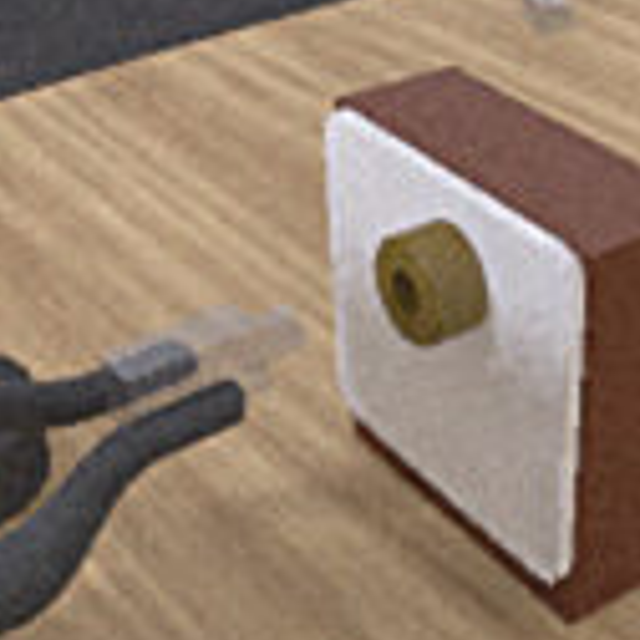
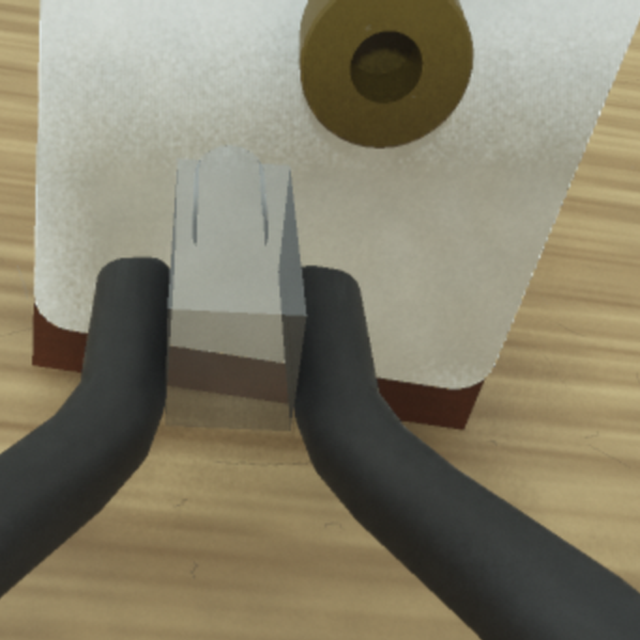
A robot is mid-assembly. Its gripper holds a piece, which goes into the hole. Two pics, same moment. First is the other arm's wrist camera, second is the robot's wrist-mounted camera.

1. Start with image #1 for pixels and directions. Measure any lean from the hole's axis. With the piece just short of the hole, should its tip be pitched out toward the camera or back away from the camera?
Out toward the camera
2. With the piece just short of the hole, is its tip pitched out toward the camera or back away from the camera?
Back away from the camera
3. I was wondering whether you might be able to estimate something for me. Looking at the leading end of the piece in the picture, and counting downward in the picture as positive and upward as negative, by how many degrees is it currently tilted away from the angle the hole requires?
-2.3°
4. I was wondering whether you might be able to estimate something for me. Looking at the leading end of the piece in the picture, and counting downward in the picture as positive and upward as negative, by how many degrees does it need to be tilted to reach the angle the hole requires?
+2.3°
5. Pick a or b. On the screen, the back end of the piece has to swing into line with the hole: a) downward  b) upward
b
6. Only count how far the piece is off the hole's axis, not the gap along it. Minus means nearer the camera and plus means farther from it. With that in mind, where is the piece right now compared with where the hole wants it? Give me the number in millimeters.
+18 mm
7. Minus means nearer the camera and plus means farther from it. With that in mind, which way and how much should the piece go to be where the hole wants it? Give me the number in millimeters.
-18 mm
